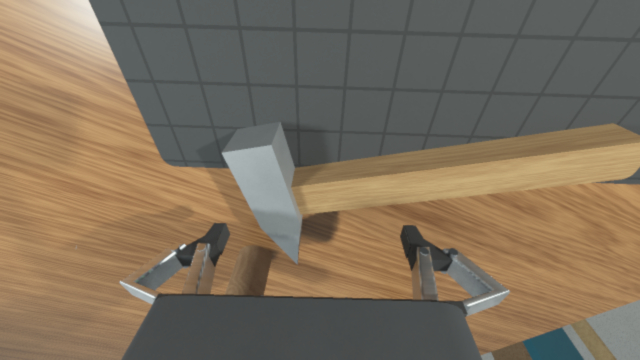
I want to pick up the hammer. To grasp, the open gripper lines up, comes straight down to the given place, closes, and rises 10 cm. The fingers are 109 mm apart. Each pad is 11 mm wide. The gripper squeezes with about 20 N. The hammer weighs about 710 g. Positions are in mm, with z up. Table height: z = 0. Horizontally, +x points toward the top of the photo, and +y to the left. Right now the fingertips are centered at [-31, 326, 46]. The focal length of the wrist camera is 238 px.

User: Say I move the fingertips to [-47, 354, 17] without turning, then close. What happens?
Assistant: It's held firmly, and lifts cleanly.

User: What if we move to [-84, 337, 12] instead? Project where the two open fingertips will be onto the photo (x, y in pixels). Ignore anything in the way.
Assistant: [243, 237] and [367, 239]

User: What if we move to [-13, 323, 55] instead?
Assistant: [220, 220] and [417, 223]

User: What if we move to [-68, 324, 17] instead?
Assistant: [253, 230] and [386, 232]

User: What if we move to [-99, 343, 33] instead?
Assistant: [233, 268] and [361, 271]

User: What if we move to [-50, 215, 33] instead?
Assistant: [394, 236] and [551, 238]

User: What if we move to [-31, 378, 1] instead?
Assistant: [182, 182] and [320, 183]

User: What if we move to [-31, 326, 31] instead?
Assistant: [235, 211] and [396, 213]
